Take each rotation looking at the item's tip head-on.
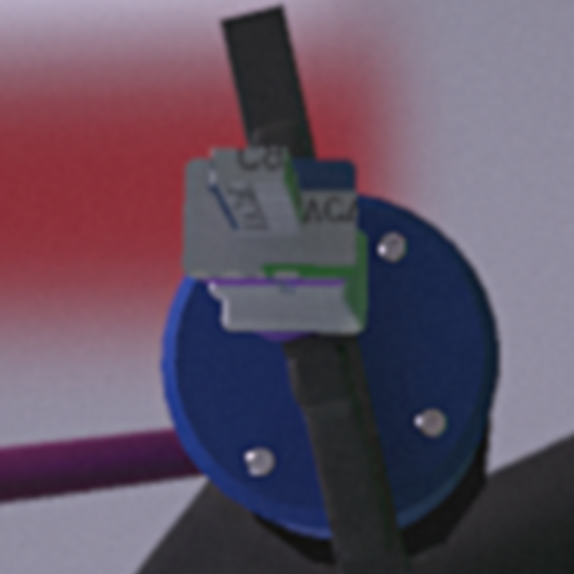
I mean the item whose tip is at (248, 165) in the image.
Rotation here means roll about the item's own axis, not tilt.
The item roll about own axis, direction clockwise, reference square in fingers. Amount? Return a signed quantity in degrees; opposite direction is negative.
13.7
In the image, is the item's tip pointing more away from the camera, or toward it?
toward
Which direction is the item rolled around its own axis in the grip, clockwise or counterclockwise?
clockwise
